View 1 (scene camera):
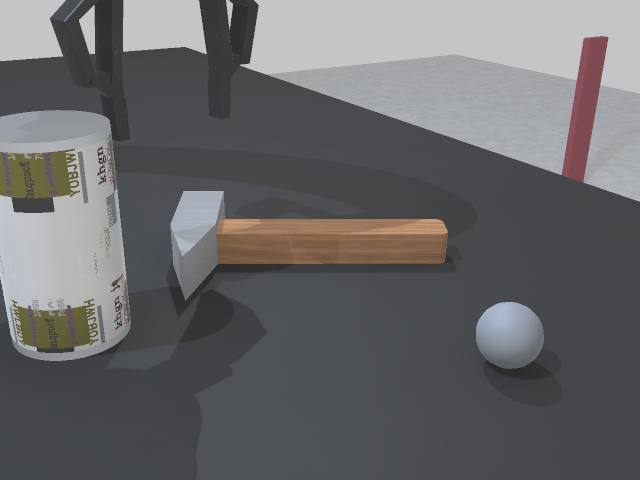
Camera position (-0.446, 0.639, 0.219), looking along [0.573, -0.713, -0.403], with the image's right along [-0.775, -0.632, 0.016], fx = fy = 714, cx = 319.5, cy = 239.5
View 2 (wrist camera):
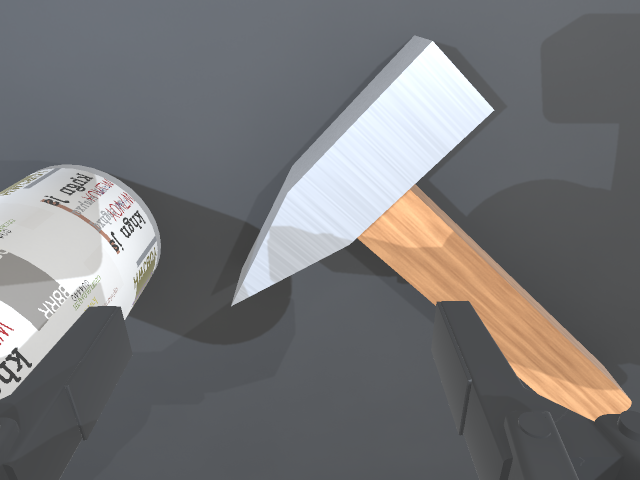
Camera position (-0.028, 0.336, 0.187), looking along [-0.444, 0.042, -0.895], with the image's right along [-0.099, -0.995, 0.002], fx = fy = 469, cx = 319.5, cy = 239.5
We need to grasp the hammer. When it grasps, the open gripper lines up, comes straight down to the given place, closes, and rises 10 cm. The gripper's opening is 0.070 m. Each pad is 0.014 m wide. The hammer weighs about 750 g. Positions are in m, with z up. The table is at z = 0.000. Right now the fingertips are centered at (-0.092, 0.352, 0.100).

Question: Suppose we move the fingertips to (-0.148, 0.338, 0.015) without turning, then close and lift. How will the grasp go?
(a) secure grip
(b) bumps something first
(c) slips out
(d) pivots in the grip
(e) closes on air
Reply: b
